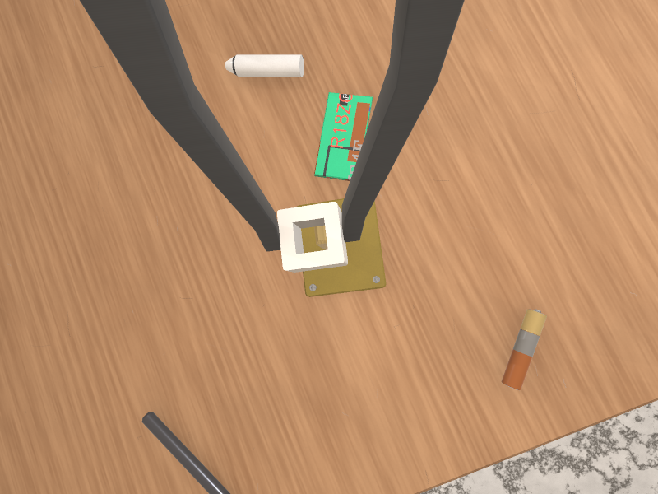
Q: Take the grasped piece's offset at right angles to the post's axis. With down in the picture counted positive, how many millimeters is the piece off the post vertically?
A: 4.7 mm
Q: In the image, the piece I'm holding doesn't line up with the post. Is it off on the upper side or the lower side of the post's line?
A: lower
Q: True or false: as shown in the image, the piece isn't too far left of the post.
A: False
